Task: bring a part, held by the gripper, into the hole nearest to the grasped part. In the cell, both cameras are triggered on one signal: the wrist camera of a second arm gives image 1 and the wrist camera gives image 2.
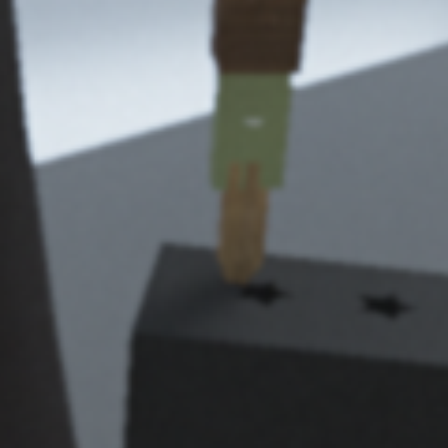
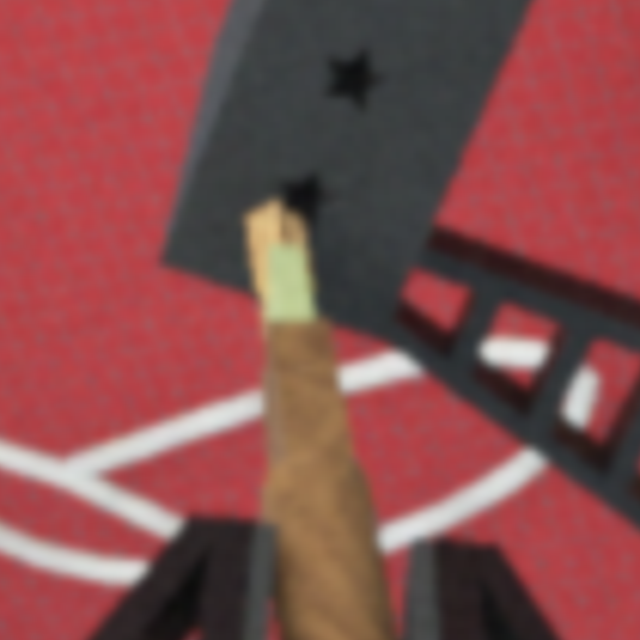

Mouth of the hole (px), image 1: x=260, y=291
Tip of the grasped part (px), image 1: x=238, y=277
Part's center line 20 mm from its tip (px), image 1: x=251, y=103
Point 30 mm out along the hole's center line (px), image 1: x=290, y=3
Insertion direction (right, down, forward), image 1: [-0.11, 0.92, 0.37]
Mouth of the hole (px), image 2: x=304, y=199
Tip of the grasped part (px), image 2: x=272, y=216
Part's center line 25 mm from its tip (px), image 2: x=295, y=367
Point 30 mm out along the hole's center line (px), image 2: x=284, y=363
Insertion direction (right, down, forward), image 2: [0.01, -0.40, 0.92]
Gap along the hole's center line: 0.4 mm
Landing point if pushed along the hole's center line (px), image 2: x=272, y=214
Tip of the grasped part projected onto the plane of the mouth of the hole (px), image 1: x=237, y=280
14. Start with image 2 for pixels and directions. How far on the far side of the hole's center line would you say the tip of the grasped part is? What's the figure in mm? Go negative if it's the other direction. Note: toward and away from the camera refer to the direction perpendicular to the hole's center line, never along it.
2.0
